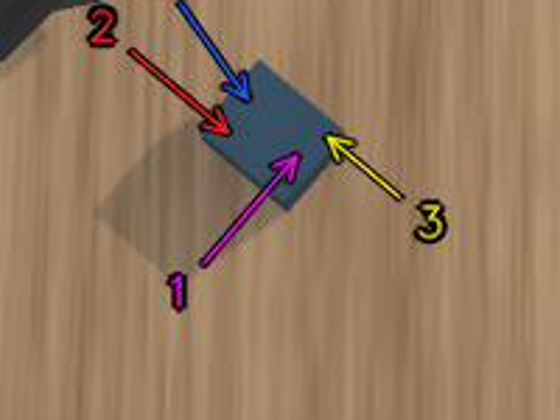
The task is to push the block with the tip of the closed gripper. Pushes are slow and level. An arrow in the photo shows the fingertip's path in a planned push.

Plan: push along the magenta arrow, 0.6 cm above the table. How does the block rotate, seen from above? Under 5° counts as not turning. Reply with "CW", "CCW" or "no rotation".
CCW
